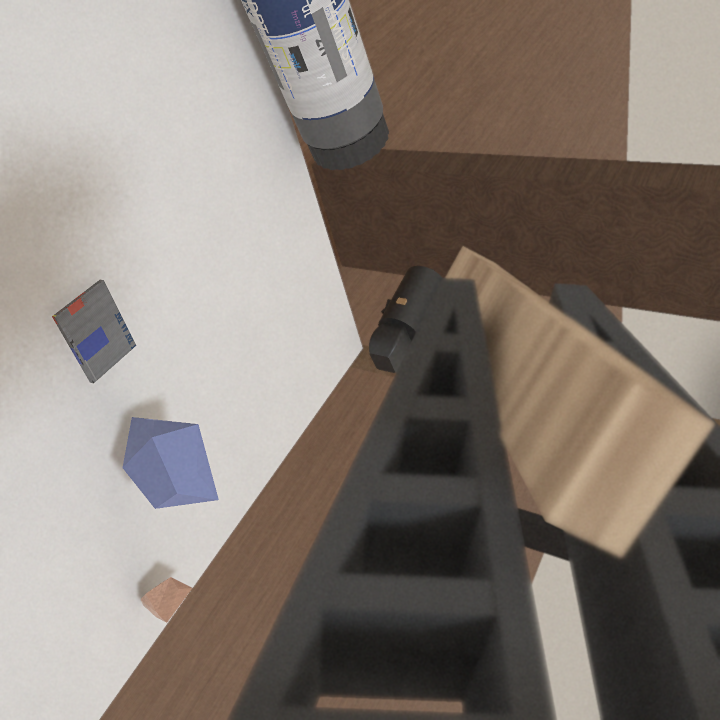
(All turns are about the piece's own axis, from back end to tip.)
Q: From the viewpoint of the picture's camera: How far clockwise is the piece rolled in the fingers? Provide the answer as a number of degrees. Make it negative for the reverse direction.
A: +24
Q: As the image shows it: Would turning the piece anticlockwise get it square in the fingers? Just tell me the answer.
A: yes
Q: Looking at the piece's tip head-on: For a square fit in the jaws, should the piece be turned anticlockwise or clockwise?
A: clockwise
